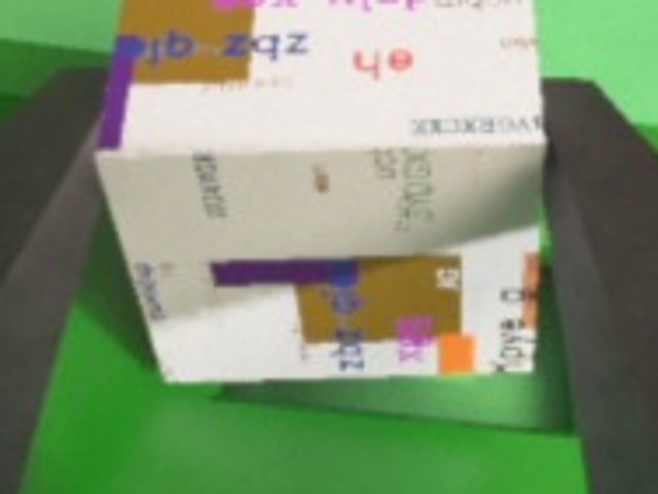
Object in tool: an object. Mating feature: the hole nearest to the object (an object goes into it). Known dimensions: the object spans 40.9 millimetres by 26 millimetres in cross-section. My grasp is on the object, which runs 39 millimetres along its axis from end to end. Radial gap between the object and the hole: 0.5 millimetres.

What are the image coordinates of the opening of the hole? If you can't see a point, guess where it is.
[406, 307]
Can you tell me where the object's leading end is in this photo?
[350, 281]
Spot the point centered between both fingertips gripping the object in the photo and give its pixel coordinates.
[331, 86]
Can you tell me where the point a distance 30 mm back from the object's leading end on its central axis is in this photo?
[331, 111]
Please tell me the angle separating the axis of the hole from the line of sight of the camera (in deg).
35°
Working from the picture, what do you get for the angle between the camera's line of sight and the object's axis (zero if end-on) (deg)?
35°
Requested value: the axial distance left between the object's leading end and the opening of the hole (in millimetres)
6.0 mm
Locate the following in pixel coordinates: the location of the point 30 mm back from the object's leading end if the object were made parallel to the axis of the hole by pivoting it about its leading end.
[388, 113]
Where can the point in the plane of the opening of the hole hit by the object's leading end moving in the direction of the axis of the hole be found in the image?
[344, 309]
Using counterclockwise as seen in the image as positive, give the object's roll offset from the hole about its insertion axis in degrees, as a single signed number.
2
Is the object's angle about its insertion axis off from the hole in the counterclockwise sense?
Yes.
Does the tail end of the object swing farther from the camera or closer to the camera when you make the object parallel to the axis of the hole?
Farther
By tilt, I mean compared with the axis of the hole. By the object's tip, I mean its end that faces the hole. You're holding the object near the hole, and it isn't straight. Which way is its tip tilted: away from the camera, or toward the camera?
away
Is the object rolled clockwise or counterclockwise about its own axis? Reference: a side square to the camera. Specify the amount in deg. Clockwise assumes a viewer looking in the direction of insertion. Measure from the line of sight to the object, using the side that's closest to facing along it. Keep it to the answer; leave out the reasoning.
Clockwise, 7°
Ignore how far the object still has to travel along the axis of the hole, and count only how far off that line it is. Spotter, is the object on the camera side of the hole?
Yes
